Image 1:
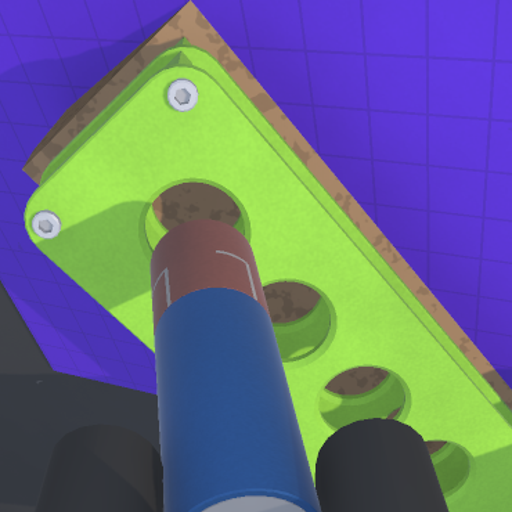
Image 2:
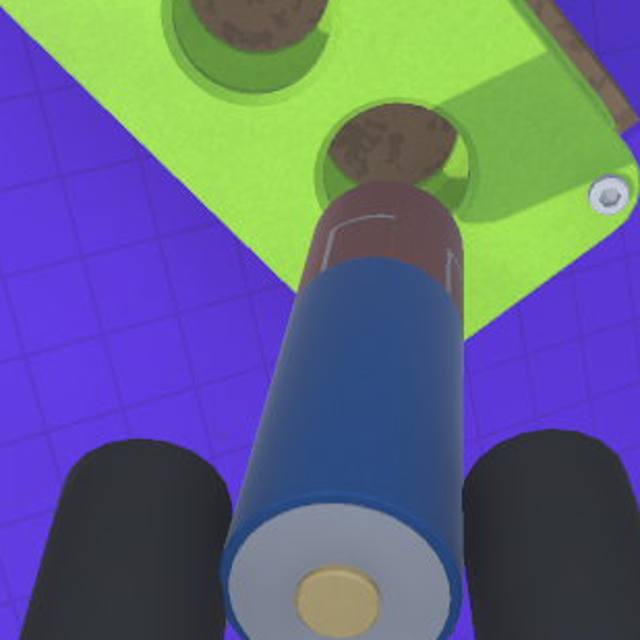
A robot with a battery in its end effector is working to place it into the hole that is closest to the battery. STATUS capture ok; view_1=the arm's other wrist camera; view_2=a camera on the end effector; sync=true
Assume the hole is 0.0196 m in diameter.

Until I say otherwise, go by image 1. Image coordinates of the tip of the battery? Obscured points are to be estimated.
(202, 266)
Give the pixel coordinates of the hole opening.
(194, 233)
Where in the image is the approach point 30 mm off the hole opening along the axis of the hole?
(189, 307)
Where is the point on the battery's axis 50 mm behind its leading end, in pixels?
(233, 459)
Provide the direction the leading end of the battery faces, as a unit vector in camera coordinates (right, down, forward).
[-0.12, -0.63, 0.77]
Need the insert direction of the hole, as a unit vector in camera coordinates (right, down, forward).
[-0.02, -0.58, 0.81]
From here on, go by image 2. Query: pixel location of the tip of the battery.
(387, 252)
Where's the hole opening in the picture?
(396, 178)
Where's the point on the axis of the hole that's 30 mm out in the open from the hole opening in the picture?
(410, 286)
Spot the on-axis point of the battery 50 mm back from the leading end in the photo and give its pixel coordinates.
(354, 483)
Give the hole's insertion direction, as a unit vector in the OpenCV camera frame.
[-0.02, -0.57, 0.82]
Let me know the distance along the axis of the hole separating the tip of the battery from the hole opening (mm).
18.4 mm
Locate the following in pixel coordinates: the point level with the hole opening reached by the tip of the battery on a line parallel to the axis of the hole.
(381, 190)
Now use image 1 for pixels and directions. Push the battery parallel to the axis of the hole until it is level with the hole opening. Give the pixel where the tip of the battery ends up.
(204, 225)
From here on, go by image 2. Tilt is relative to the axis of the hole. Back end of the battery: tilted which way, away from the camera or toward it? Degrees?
Toward the camera, 4°
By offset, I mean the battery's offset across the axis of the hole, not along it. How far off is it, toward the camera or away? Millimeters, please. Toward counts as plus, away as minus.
-1.4 mm
